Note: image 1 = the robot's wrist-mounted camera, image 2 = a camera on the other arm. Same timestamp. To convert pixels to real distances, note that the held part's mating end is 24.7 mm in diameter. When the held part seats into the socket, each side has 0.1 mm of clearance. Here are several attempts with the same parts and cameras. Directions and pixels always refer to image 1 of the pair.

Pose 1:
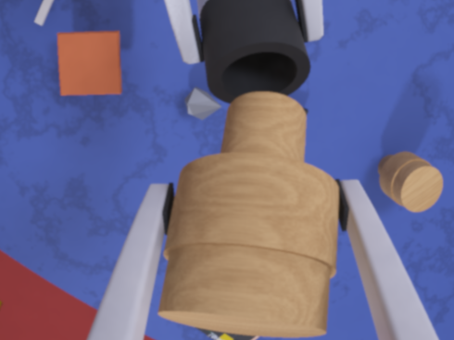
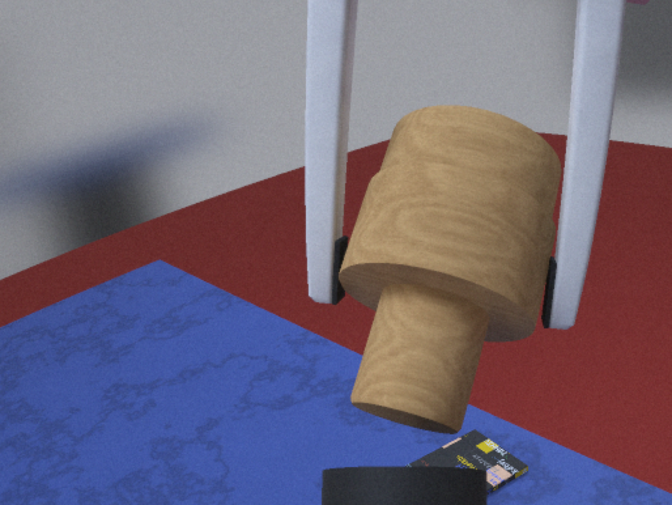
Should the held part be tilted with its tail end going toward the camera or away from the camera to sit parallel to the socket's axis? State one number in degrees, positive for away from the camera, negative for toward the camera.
2.8
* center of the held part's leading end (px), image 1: [266, 113]
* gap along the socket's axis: 12 mm

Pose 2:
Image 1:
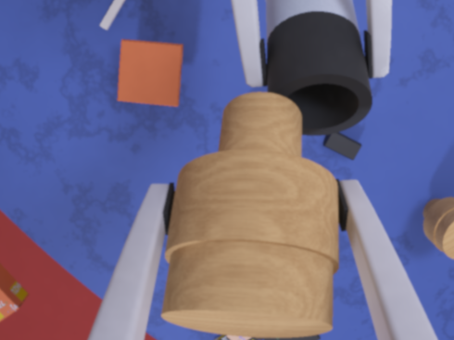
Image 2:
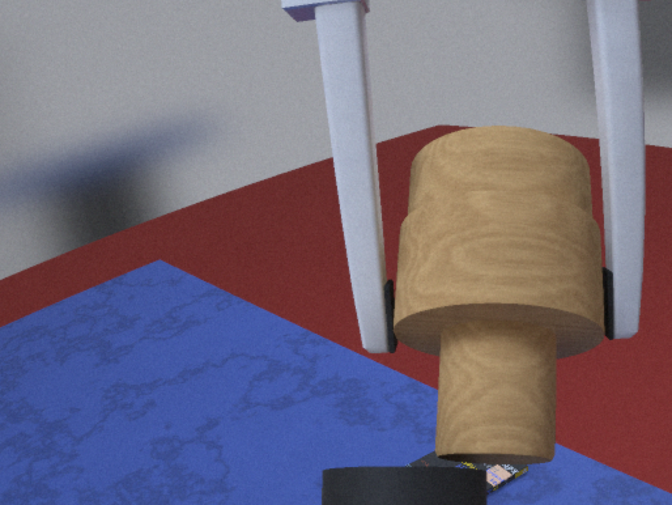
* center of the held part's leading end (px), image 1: [262, 114]
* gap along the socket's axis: 3 mm
